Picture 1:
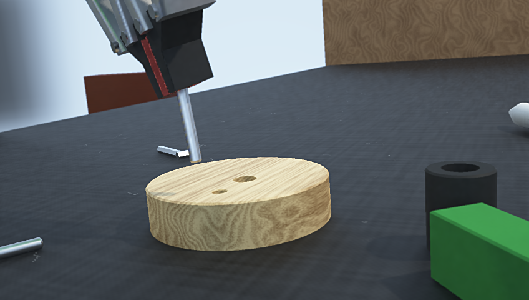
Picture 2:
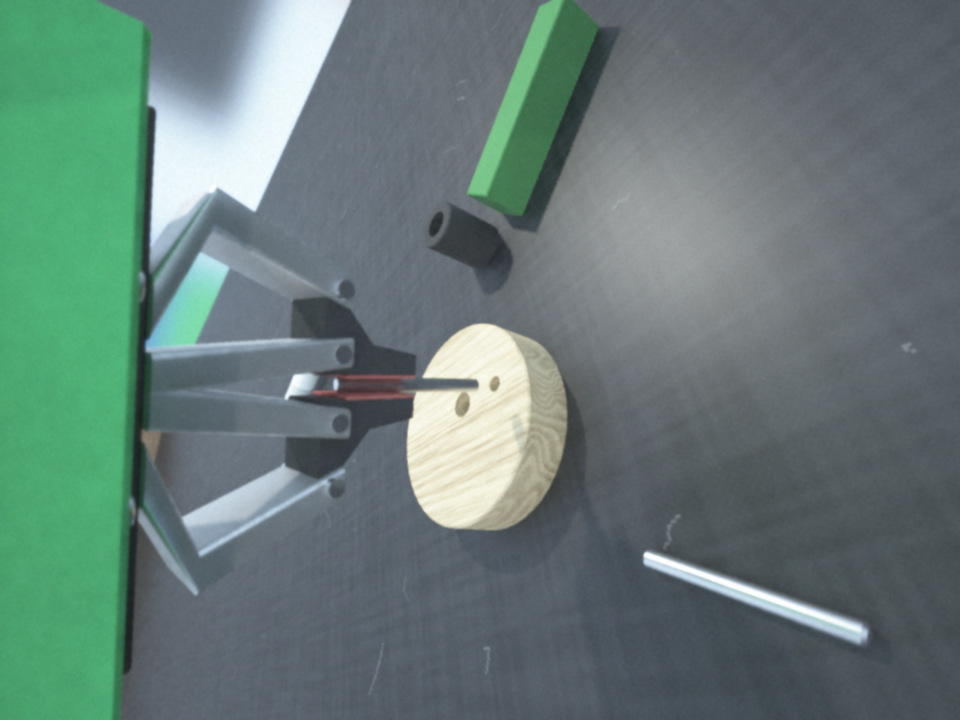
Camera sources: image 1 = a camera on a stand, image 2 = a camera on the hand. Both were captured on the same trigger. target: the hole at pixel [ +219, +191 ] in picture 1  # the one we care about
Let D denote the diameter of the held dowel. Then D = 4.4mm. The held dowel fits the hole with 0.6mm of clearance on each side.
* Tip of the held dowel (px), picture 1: (196, 162)
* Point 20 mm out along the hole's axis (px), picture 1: (214, 138)
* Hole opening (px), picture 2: (494, 383)
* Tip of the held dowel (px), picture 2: (476, 385)
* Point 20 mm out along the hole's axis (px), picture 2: (446, 370)
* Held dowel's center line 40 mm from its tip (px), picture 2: (356, 384)
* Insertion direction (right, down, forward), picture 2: [0.78, 0.24, 0.57]
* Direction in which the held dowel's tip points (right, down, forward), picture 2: [0.80, 0.04, 0.60]
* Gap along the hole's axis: 12 mm
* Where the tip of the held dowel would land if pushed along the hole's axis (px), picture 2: (505, 392)
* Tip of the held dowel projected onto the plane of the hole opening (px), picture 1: (199, 193)
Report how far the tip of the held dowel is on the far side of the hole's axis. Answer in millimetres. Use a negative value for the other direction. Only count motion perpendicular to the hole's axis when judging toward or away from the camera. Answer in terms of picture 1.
-1
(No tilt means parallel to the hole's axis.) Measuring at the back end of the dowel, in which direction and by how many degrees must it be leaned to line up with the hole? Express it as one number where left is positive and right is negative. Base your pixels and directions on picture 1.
-6°
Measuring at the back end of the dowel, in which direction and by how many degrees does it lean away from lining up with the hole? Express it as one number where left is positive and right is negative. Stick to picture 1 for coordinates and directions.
+6°
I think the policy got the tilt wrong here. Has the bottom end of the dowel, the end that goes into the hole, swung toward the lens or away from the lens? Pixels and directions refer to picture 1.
toward
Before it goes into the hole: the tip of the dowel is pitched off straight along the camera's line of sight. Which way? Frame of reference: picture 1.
Toward the lens
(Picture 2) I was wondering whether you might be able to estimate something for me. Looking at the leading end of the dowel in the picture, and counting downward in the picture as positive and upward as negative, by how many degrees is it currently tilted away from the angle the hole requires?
-12°
